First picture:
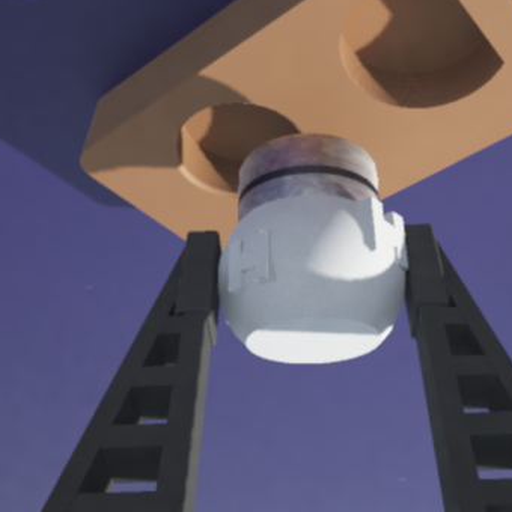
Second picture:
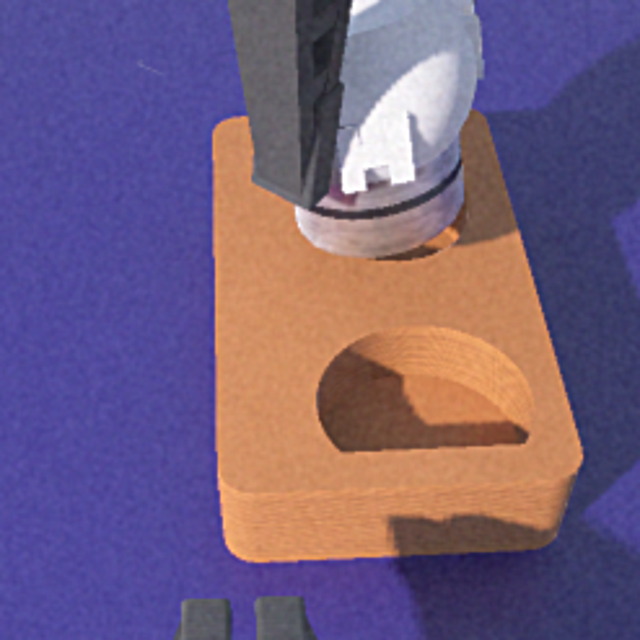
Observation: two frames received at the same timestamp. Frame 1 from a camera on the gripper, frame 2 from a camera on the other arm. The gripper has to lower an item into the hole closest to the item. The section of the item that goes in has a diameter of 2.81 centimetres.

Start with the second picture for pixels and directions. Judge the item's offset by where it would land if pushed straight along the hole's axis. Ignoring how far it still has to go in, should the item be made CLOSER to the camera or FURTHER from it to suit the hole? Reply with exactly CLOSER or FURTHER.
FURTHER
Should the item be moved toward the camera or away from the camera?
away from the camera
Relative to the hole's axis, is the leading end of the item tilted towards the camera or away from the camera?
towards
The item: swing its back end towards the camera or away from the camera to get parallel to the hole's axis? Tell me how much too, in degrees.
towards, 4.6°
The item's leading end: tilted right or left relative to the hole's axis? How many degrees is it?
right, 10.5°
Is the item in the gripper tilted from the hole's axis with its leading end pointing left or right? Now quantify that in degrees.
right, 10.5°
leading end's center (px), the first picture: (307,170)
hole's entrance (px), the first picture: (240,153)
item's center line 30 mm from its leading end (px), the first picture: (312,309)
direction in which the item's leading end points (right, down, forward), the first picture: [-0.04, -0.82, 0.57]
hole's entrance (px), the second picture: (390,207)
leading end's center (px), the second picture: (380,210)
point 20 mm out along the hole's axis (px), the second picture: (397,112)
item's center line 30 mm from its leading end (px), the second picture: (355,39)
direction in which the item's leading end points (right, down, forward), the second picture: [0.21, 0.68, 0.70]
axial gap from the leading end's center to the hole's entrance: 12 mm
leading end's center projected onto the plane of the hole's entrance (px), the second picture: (376,264)
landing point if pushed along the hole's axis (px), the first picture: (307,132)
